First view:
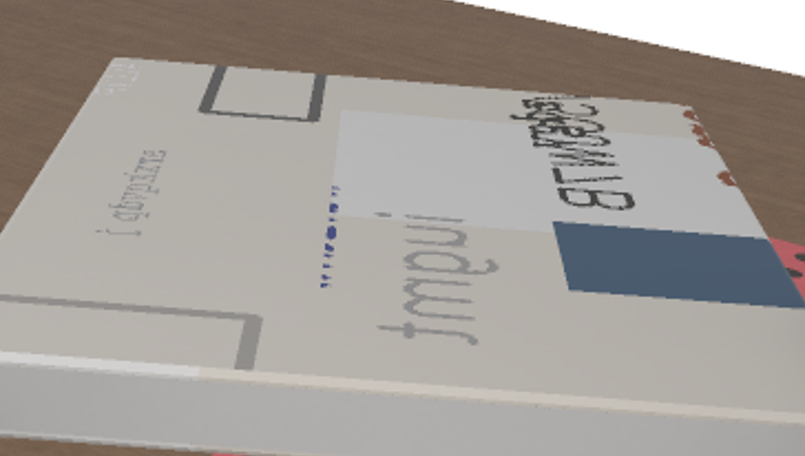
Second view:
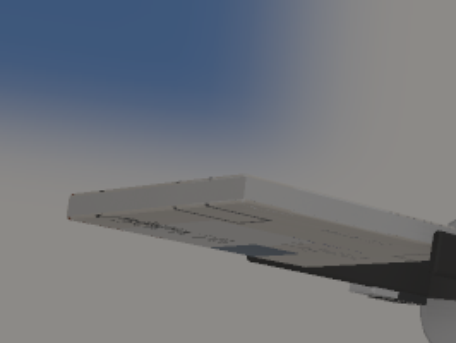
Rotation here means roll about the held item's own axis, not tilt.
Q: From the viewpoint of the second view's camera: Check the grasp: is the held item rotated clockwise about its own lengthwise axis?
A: no

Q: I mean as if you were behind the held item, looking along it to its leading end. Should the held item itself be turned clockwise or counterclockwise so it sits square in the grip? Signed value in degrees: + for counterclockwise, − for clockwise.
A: 5

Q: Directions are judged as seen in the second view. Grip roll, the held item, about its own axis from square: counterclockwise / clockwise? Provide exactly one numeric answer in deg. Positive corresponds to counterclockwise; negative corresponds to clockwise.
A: 5

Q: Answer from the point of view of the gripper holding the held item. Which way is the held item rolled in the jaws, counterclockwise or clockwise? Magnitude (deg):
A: clockwise, 5 degrees
